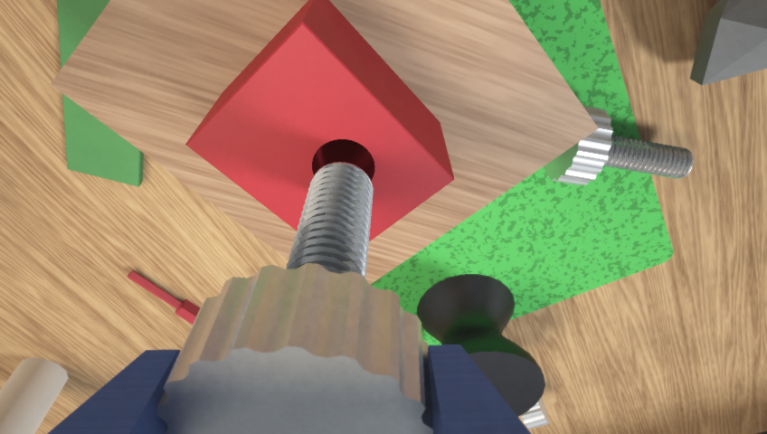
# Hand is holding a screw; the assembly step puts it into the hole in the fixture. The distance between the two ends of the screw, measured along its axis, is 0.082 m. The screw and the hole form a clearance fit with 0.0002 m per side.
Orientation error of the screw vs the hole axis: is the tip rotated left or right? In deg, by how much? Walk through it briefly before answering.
Tip at (342, 187)
50 mm back along its center line: (321, 302)
If it were straight, that would be at (329, 302)
The difference has a component of 8.3 px left
At about 4.35 px/mm, that's 8.3 / 4.35 = 1.9 mm
Its back end leans asin(1.9 / 50) = 2° that way, so its tip points right
So: right, 2°

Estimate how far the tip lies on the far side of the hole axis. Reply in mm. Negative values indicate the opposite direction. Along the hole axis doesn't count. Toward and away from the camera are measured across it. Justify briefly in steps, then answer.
Tip at (342, 187), hole at (343, 167)
Gap along the axis ≈ 7.3 mm
Pushed straight in, it lands at (343, 176)
Its miss has a component of 8.4 px to the far side
Scale that way ≈ 2.65 px/mm
Offset = 8.4 / 2.65 = 3.2 mm
So: +3.2

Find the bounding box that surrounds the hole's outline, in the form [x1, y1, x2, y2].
[312, 139, 374, 194]

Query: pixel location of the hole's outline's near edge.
(346, 139)

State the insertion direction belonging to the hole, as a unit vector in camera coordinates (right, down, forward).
[-0.01, -0.58, 0.81]

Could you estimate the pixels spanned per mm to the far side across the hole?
2.7

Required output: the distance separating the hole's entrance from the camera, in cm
15.7 cm
